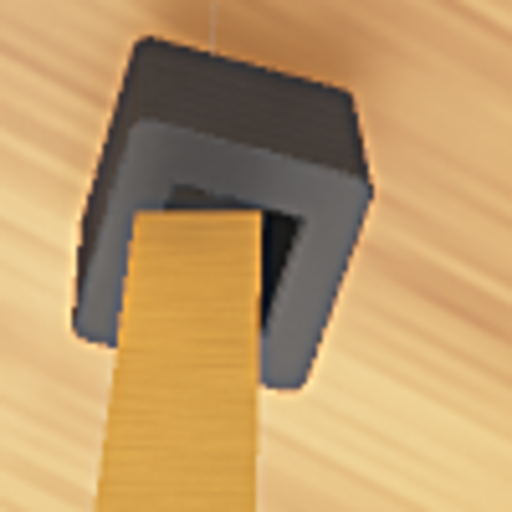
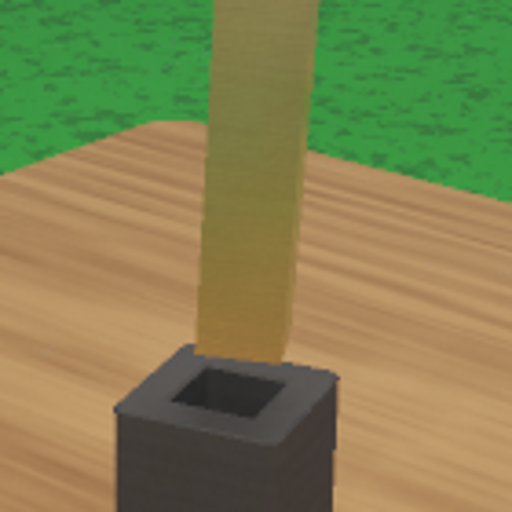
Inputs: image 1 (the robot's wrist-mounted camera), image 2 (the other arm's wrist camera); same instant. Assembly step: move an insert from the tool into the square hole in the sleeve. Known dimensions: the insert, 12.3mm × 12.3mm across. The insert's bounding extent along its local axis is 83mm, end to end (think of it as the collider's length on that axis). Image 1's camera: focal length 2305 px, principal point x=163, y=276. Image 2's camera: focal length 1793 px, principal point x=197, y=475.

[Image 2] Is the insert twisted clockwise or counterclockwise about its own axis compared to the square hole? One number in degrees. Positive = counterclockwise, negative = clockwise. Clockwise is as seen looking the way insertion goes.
16
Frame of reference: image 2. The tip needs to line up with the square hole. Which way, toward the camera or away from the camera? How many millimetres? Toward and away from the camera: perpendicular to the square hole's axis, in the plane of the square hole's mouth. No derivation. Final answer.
away, 3.9 mm
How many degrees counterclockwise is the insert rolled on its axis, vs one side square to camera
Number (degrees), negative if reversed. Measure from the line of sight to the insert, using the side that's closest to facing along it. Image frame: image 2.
-6
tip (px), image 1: x=198, y=269
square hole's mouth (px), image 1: x=220, y=261
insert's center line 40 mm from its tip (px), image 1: x=183, y=469
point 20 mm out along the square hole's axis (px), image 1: x=225, y=348
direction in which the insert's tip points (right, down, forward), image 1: [0.04, -0.42, 0.91]
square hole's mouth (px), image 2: x=228, y=389
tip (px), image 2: x=243, y=341
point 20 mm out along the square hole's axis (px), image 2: x=231, y=262
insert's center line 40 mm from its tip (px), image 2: x=263, y=65
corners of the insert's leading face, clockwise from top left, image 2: x=207, y=319, x=291, y=328, x=281, y=364, x=194, y=354
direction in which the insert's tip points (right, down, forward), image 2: [-0.05, 0.87, 0.49]
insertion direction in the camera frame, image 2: [-0.01, 0.88, 0.48]
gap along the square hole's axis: 9.6 mm
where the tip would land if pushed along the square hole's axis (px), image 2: x=242, y=401
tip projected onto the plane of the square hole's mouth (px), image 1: x=196, y=230
